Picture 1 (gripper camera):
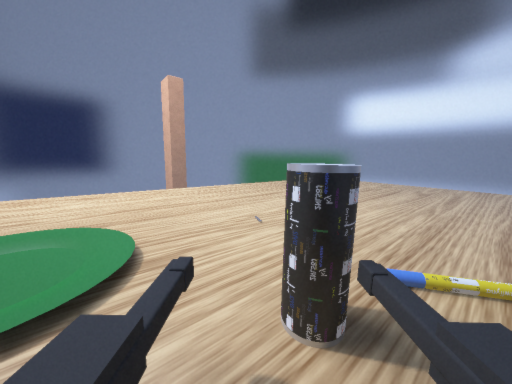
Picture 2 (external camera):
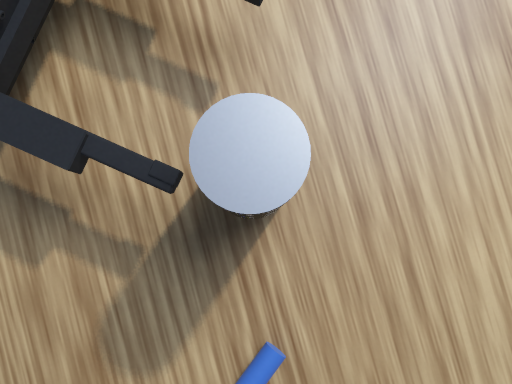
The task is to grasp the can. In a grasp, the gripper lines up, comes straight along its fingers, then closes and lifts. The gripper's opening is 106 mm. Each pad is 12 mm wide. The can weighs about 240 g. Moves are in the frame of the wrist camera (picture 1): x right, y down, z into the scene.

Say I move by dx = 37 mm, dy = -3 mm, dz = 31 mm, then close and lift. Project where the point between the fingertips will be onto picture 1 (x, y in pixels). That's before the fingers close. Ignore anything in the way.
[317, 249]

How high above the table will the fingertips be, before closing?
66 mm

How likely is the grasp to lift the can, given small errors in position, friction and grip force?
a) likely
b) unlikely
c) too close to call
a

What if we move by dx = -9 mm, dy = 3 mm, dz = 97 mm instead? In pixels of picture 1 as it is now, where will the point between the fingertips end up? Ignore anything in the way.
[259, 238]

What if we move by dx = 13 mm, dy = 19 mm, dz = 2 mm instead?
[295, 296]

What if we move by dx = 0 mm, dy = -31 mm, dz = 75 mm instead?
[268, 210]

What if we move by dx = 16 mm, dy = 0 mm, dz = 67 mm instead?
[285, 242]

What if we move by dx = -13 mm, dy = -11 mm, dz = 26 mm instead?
[255, 242]

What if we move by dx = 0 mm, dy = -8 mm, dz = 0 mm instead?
[275, 255]

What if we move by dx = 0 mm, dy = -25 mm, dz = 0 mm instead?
[275, 229]

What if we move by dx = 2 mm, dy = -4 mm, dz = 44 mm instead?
[272, 244]
